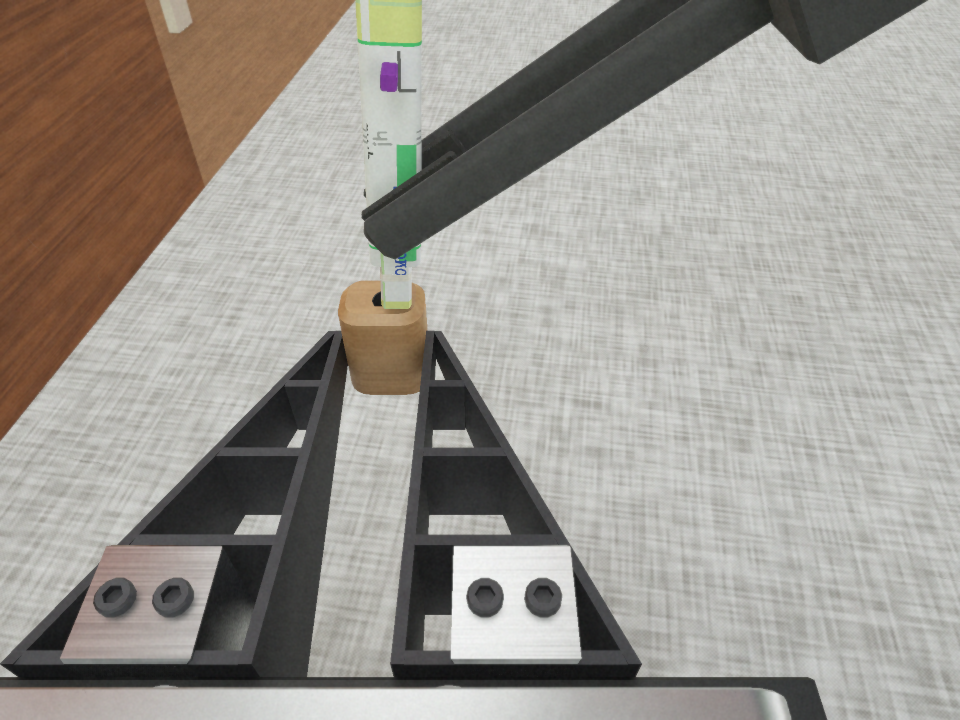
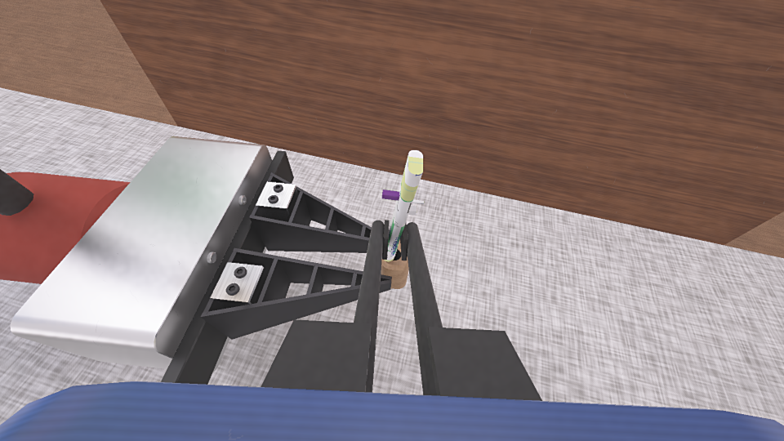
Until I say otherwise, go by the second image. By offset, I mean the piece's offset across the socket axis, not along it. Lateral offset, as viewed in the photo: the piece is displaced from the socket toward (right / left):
Left

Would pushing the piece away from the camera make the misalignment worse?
No

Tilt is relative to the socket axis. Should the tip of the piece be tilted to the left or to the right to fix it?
The tip should be tilted to the right.

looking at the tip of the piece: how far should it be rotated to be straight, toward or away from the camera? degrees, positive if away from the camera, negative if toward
-3.4°

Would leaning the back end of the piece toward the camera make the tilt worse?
Yes

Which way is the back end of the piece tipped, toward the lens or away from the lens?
Toward the lens
